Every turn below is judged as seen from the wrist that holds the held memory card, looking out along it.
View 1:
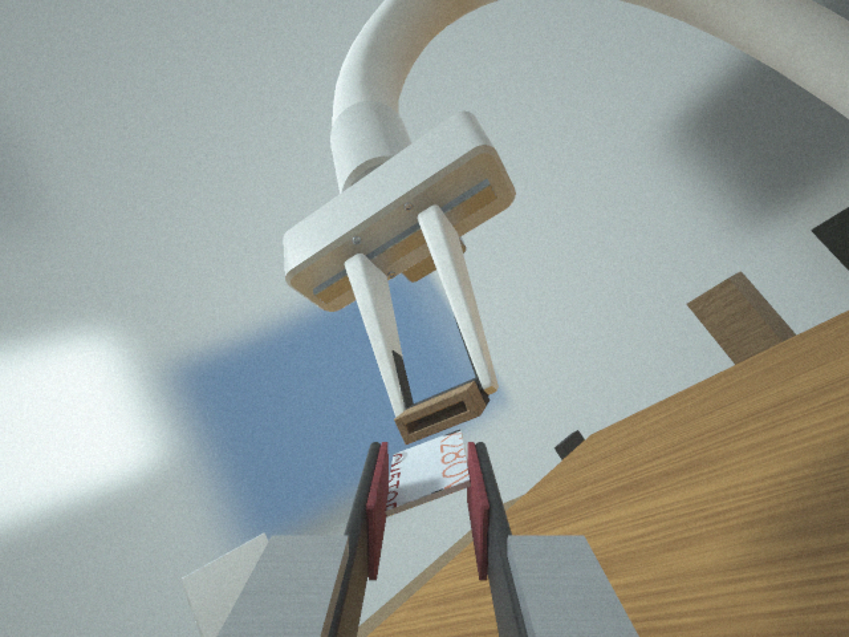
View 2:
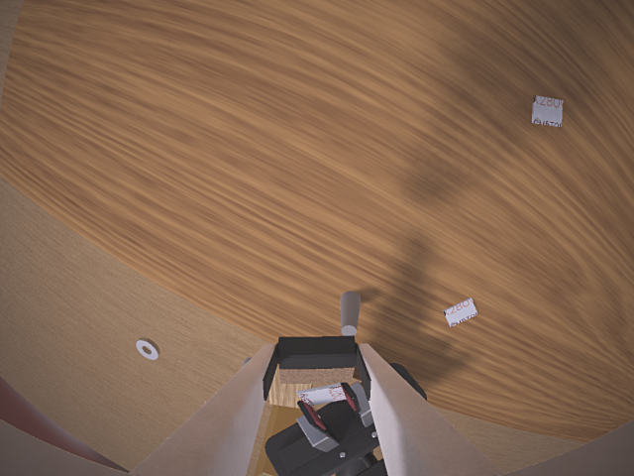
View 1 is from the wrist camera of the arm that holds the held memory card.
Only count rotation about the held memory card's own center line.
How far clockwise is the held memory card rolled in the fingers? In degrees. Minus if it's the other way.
-22

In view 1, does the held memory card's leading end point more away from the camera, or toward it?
Away
